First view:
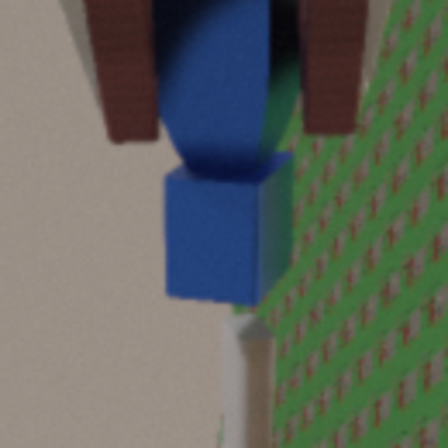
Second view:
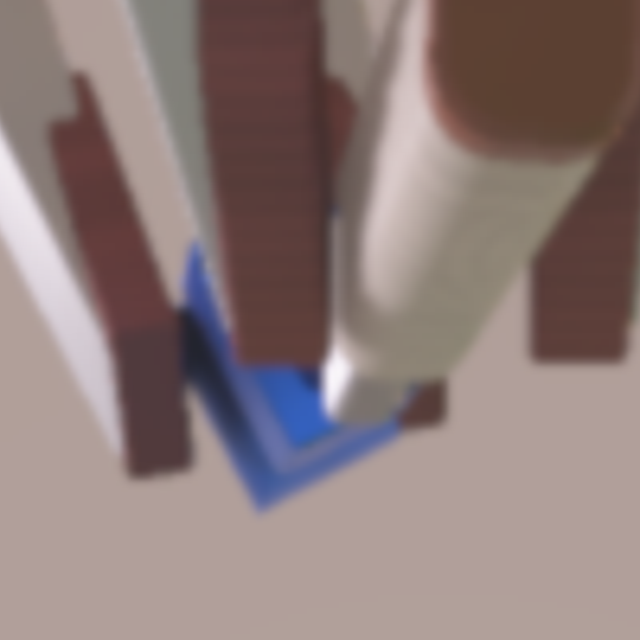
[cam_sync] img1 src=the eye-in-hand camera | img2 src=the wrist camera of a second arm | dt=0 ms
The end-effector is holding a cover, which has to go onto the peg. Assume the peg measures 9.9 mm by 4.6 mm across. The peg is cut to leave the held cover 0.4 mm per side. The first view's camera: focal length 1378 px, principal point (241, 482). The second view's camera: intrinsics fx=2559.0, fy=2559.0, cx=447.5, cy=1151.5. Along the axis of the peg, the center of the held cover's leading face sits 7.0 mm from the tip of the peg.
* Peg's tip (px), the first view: (248, 326)
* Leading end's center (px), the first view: (230, 281)
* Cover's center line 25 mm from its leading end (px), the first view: (231, 61)
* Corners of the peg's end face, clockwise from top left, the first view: (220, 316), (256, 313), (278, 338), (240, 340)
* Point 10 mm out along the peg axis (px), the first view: (250, 246)
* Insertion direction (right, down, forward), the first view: [-0.01, 0.91, 0.41]
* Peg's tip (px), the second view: (361, 352)
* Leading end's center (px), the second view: (307, 314)
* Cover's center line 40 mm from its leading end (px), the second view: (267, 403)
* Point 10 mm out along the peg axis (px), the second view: (348, 381)
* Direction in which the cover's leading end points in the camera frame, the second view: [0.14, 0.13, -0.98]
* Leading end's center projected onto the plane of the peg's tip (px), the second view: (315, 291)
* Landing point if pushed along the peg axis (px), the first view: (229, 338)
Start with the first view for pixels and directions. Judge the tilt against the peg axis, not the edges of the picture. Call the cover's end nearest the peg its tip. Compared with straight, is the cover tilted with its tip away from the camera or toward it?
It's tilted with its tip away from the camera.
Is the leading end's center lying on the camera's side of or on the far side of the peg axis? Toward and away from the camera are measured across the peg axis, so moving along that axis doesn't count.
Camera's side
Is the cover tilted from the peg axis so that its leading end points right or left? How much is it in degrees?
0 degrees
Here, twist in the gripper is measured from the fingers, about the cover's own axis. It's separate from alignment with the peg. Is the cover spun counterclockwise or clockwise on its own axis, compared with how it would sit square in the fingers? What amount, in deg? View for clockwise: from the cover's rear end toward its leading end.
Clockwise, 17 degrees
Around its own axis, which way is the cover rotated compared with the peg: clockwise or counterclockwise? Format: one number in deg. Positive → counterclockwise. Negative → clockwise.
-31
